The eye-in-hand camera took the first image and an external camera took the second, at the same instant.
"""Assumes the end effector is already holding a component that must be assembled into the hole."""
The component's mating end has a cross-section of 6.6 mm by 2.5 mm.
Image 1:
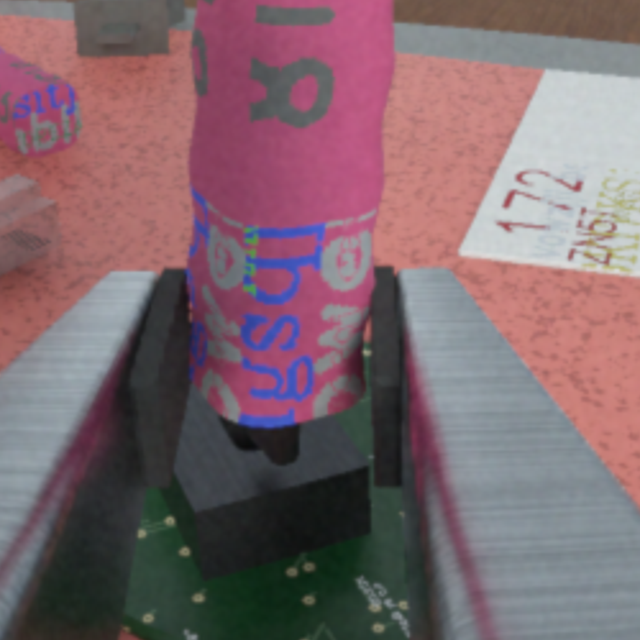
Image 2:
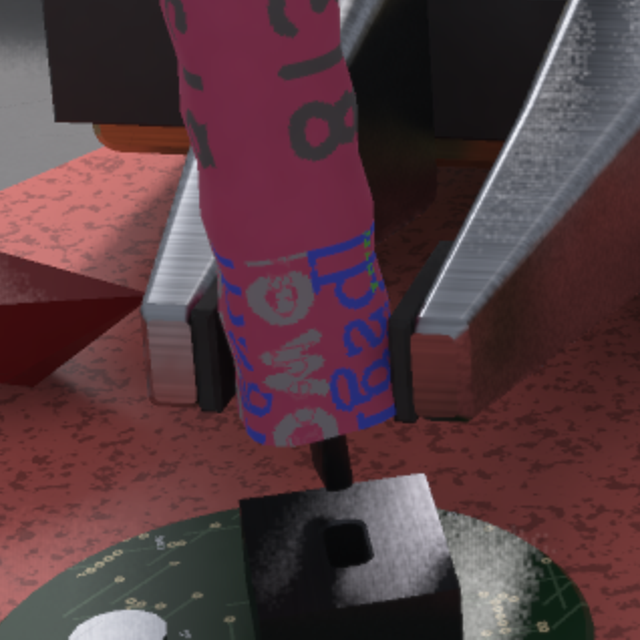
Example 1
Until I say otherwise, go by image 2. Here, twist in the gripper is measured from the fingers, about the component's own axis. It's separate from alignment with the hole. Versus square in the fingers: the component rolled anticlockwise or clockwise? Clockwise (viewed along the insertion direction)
Anticlockwise
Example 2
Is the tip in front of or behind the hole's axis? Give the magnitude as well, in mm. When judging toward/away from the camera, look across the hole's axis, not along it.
7.2 mm behind
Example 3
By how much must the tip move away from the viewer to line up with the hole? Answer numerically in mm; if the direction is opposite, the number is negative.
-7.2
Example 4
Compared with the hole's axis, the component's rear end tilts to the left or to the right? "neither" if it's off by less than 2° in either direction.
Left
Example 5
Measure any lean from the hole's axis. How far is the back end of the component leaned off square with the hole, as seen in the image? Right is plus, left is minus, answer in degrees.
-5.0°
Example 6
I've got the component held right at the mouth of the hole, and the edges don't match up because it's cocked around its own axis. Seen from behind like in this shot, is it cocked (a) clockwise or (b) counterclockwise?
b
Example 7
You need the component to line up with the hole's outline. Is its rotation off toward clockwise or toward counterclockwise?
It's off toward counterclockwise.
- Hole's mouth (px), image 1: [245, 426]
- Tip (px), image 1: [271, 444]
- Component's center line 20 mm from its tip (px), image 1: [281, 234]
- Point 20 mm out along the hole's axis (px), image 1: [231, 230]
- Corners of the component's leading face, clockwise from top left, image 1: [242, 428], [267, 421], [302, 462], [276, 469]
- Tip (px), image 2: [333, 474]
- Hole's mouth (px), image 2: [346, 542]
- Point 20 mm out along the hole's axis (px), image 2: [330, 327]
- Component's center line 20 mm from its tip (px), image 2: [296, 265]
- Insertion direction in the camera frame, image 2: [-0.01, 0.94, 0.33]
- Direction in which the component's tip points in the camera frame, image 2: [0.08, 0.93, 0.35]
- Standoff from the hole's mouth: 2.7 mm
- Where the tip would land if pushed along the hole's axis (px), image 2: [335, 501]
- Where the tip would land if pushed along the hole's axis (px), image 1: [273, 469]
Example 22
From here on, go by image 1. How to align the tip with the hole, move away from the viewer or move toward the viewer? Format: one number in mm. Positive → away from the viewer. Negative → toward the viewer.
+6.9
